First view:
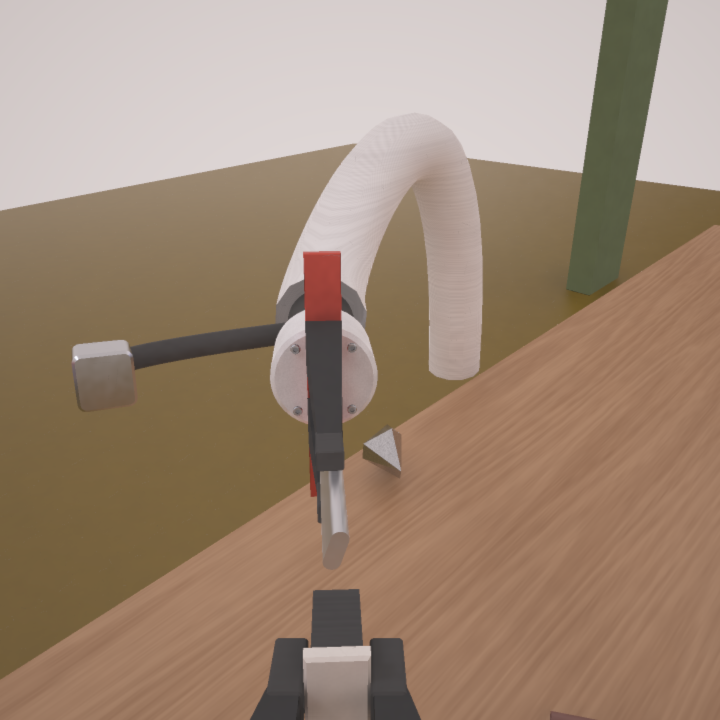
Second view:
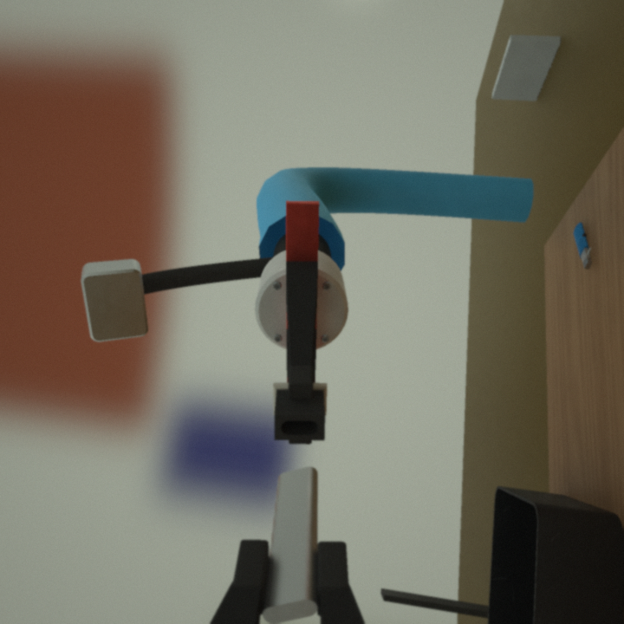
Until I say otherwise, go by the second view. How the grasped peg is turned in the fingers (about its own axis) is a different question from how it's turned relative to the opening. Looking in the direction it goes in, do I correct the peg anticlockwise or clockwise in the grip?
clockwise
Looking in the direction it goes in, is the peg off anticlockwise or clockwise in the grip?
anticlockwise
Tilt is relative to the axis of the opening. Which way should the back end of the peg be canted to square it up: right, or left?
It should be canted right.
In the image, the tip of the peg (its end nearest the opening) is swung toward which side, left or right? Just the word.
right
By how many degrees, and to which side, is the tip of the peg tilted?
1.5° to the right
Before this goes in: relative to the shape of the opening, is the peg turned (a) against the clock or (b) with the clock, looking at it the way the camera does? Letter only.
a
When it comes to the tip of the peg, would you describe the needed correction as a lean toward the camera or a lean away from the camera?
Toward
